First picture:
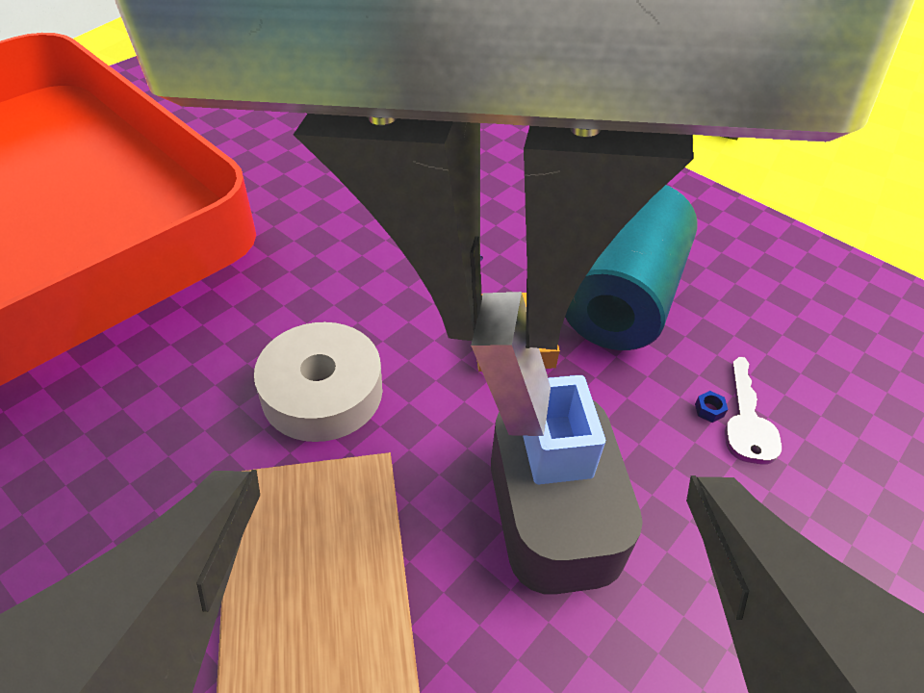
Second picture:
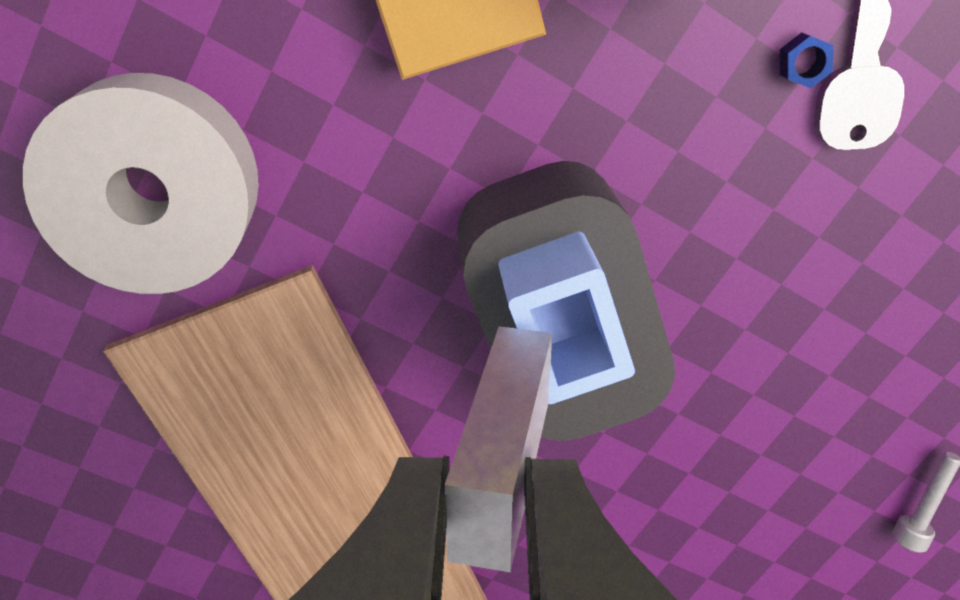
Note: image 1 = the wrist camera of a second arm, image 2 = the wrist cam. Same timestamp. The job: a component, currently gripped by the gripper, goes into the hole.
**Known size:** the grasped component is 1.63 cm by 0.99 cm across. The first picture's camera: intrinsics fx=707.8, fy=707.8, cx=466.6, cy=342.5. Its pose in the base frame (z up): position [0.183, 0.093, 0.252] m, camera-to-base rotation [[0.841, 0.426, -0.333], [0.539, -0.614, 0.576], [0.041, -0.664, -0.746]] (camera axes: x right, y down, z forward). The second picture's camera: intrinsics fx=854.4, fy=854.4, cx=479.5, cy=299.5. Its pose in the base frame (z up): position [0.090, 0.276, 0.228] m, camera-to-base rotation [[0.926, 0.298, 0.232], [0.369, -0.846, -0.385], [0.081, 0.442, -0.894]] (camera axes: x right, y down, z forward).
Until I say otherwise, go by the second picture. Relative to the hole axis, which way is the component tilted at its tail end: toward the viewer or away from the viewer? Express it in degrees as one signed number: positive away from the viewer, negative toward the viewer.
1.0
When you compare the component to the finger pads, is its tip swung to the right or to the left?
right
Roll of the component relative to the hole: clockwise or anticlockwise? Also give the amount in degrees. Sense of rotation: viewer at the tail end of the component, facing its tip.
19.8 degrees clockwise
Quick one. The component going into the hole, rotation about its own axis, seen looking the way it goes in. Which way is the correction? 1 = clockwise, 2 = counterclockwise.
2
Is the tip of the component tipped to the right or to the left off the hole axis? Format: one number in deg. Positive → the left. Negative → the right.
-17.6
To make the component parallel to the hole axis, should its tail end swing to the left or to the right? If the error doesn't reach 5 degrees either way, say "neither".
right
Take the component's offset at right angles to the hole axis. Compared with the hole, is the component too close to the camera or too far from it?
Too far
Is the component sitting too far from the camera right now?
Yes
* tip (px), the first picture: (530, 410)
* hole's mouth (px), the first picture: (564, 410)
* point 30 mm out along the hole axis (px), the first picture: (580, 341)
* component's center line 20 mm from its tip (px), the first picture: (515, 370)
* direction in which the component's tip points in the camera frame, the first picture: [0.26, 0.61, 0.75]
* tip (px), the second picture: (524, 365)
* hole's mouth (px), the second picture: (573, 339)
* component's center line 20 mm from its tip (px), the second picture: (504, 434)
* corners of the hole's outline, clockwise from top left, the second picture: (529, 309), (589, 288), (615, 367), (558, 386)
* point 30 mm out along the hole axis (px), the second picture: (607, 430)
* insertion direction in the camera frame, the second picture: [-0.08, -0.44, 0.89]
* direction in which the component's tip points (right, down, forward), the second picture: [0.21, -0.52, 0.83]
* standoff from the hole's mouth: 2.4 mm
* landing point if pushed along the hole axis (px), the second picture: (522, 358)
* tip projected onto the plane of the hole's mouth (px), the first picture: (529, 415)
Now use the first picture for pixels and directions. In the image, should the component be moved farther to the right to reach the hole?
Yes
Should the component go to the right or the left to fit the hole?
It should go to the right.
